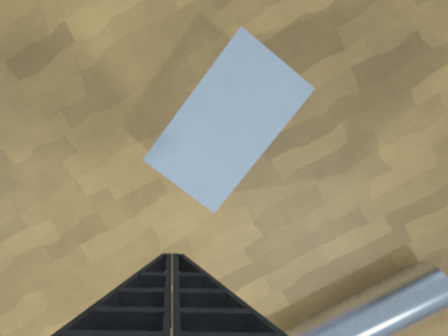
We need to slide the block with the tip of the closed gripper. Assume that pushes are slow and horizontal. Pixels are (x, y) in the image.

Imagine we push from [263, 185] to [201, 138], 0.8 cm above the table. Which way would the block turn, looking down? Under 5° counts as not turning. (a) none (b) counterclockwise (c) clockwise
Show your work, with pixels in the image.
In the image, it goes mostly left.
The center of mass is at [221, 124].
The push's line passes below the center of mass.
Pushing left, below the center of mass, turns it clockwise.
Answer: c
